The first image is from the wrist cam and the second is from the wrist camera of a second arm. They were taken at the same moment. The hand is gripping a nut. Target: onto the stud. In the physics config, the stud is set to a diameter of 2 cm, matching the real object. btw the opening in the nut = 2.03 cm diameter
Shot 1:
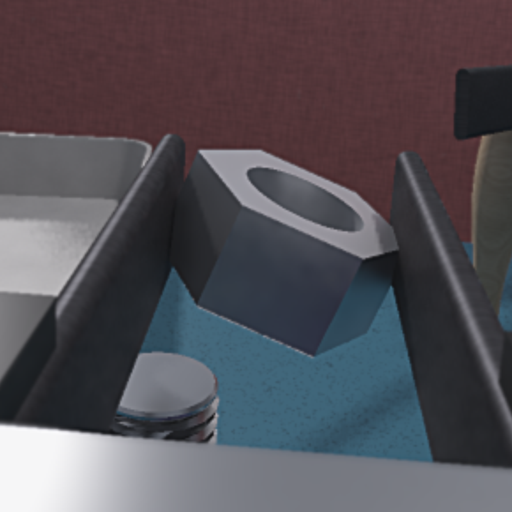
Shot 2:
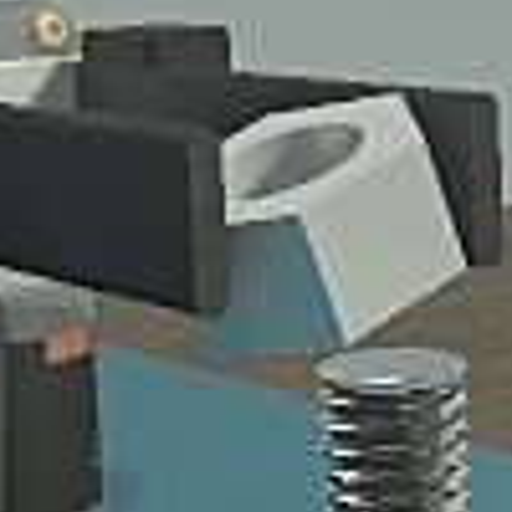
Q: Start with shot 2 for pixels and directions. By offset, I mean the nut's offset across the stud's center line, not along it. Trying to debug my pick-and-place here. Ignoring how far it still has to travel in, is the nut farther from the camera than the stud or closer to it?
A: Closer
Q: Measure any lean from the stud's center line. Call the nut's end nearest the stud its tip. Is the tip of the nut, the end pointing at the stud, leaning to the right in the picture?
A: Yes
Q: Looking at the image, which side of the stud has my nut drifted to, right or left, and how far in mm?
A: Left, 7.3 mm
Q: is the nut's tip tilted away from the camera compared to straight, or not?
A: yes
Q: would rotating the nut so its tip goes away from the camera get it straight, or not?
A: no
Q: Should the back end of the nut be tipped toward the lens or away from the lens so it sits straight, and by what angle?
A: Away from the lens, 13°
